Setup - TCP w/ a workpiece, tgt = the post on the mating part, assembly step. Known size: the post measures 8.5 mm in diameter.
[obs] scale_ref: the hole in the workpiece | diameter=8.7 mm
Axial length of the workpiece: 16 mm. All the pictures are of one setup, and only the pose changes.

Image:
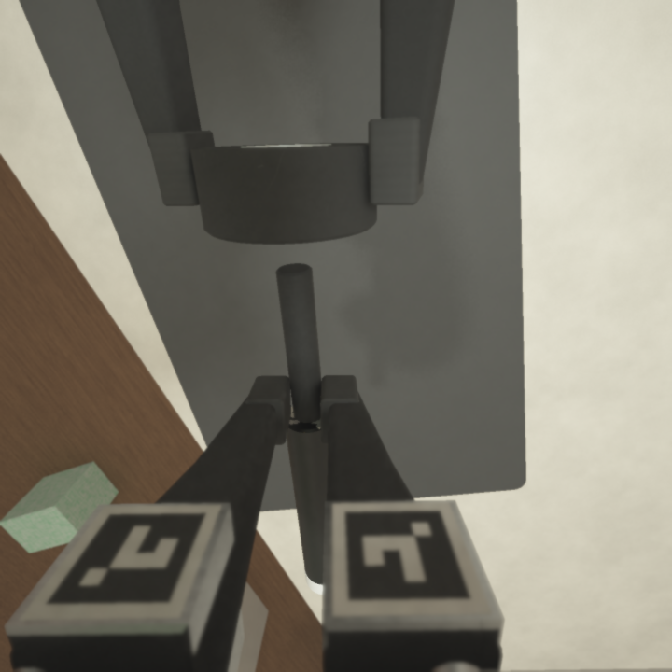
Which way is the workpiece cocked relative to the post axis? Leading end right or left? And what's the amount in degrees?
2° left
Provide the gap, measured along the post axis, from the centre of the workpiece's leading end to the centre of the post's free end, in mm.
9.6

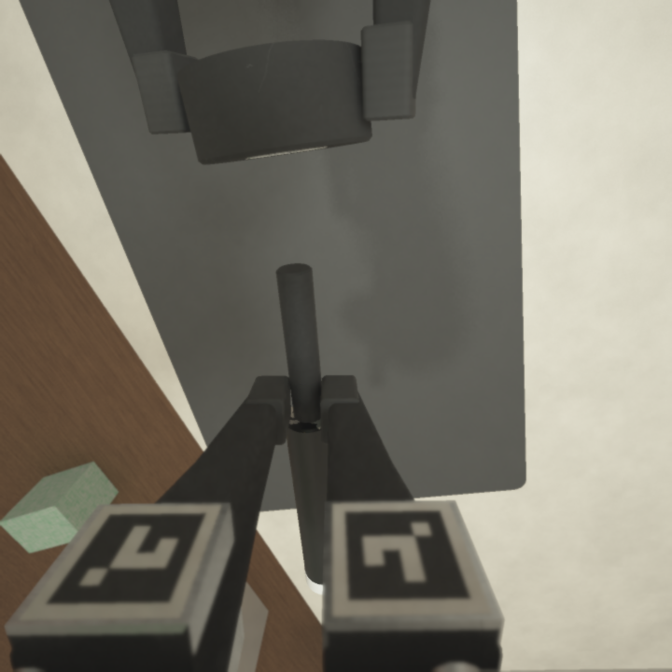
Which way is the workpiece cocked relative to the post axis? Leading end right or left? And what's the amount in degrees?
4° right
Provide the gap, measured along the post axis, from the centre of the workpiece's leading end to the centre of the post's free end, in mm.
23.9

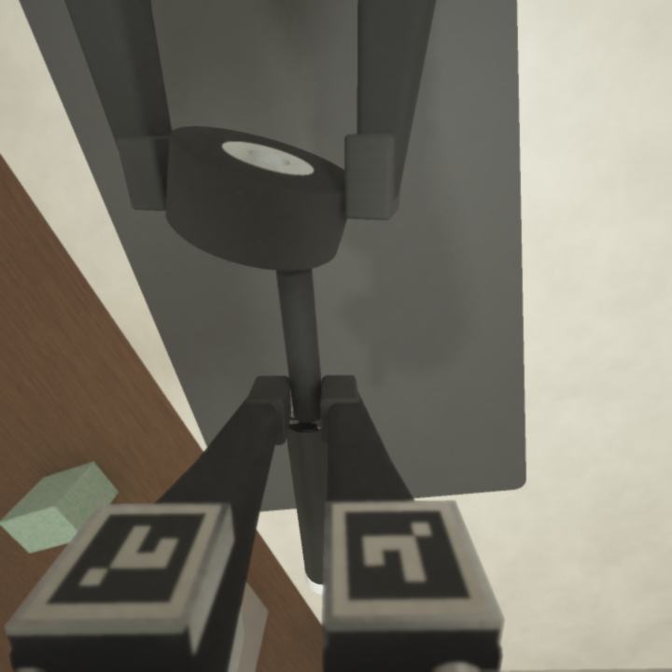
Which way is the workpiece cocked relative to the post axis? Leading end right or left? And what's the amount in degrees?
18° left
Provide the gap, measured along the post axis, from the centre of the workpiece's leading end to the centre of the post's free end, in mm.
8.6

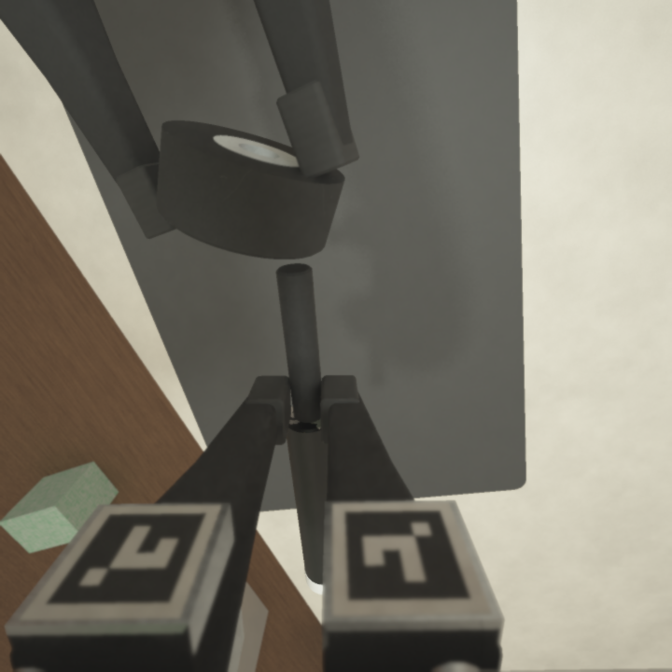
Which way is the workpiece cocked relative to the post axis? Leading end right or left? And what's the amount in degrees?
19° left
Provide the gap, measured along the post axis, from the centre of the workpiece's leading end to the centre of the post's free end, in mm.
9.9

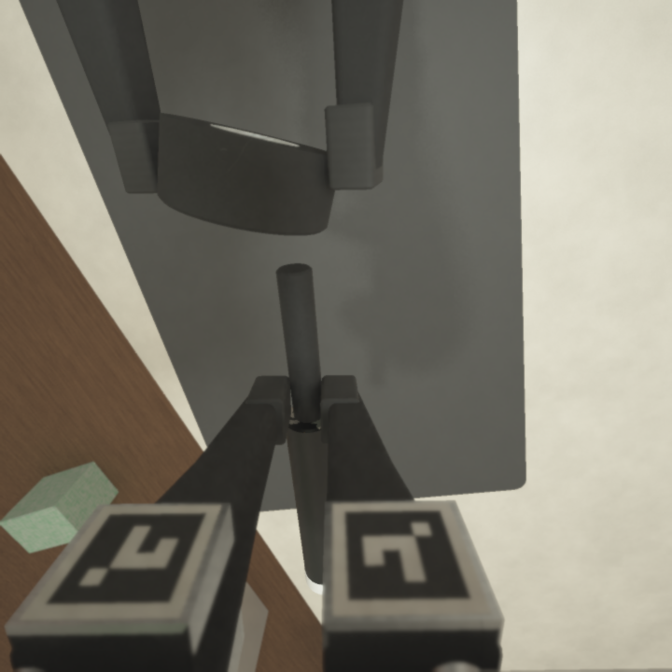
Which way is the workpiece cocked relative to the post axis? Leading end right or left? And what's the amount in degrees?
16° left
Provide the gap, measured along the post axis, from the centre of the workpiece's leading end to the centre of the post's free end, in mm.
12.3
